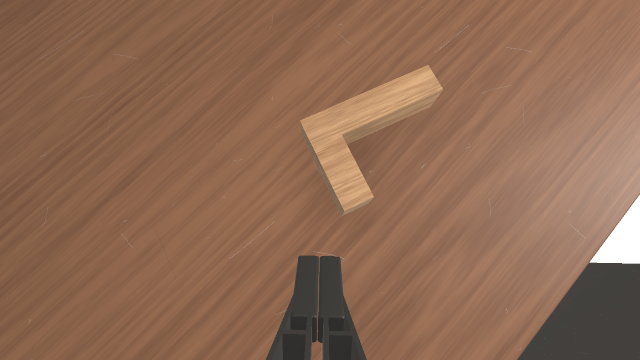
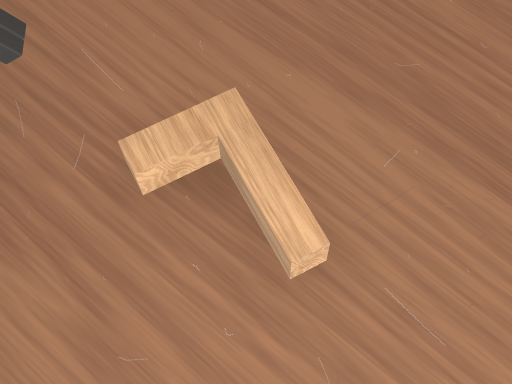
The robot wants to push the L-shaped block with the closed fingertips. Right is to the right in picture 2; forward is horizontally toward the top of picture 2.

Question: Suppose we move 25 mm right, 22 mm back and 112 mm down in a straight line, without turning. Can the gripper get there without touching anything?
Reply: No
